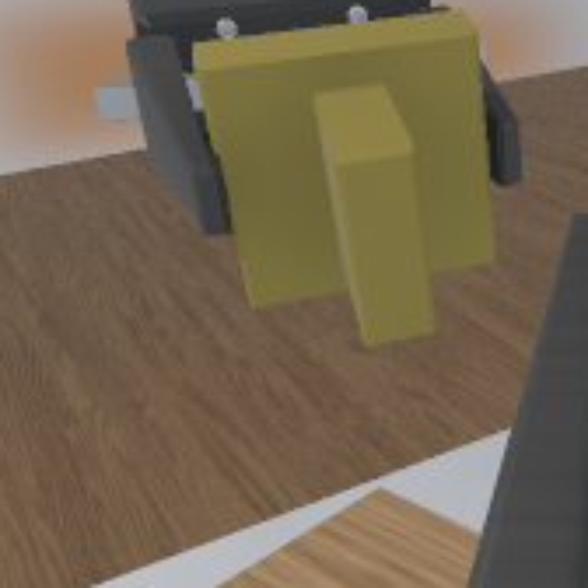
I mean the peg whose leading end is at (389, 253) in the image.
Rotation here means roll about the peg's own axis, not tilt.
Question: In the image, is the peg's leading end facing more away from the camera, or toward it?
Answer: toward

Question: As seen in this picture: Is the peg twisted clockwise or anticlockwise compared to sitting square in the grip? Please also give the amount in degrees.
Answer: 3° anticlockwise

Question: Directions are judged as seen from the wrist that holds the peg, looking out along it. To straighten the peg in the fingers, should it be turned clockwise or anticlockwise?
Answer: anticlockwise

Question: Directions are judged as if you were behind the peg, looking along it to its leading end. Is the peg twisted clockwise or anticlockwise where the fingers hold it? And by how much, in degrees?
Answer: 3° clockwise
